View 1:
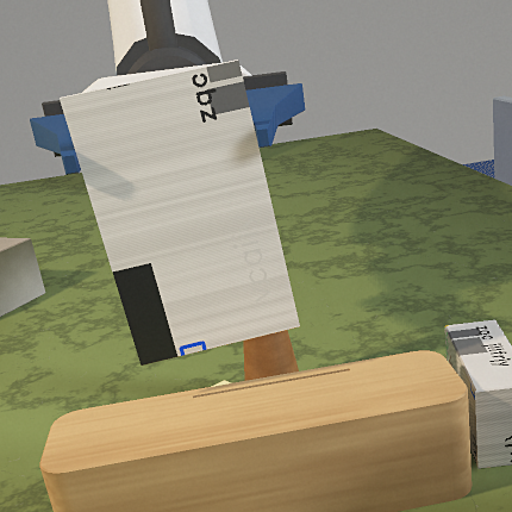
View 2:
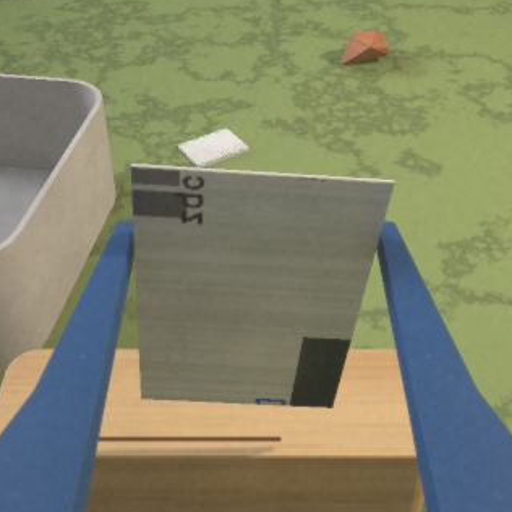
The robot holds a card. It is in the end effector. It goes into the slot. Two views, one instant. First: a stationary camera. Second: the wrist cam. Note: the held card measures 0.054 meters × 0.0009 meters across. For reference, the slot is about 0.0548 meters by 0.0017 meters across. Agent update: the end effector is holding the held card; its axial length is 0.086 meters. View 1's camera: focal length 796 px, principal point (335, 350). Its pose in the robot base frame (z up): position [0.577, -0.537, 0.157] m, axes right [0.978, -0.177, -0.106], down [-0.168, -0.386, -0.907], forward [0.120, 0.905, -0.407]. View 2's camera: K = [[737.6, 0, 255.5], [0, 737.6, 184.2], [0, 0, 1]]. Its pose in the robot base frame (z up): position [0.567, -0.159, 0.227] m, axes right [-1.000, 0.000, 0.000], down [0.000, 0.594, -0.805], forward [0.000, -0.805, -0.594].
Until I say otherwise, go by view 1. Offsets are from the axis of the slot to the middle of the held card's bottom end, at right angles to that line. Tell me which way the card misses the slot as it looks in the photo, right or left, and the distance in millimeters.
Left, 14.8 millimeters

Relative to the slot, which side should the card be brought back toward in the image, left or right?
Right

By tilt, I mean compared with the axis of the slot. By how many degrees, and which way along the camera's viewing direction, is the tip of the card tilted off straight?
5.4° toward the camera

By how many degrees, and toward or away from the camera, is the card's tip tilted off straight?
5.4 degrees, toward the camera.

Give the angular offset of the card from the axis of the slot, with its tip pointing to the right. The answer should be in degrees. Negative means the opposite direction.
+4.6

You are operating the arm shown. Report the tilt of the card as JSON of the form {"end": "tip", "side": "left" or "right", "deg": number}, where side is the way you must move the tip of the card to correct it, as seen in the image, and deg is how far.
{"end": "tip", "side": "left", "deg": 4.6}

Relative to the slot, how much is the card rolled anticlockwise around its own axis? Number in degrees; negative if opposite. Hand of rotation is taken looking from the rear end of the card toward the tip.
0.0
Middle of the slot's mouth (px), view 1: (272, 383)
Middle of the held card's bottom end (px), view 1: (221, 345)
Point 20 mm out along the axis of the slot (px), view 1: (263, 329)
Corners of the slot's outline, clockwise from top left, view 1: (194, 395), (347, 368), (348, 370), (194, 397)
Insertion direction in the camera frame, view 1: [0.11, 0.91, 0.41]
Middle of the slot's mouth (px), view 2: (188, 438)
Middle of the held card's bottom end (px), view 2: (237, 402)
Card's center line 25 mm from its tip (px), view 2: (243, 350)
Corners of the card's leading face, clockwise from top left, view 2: (146, 396), (327, 405), (327, 408), (145, 399)
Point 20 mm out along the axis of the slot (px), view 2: (184, 395)
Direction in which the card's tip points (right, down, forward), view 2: [-0.08, 0.74, 0.67]
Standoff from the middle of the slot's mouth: 16.9 mm
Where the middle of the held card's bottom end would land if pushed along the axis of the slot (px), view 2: (238, 438)
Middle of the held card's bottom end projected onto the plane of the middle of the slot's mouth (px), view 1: (229, 390)
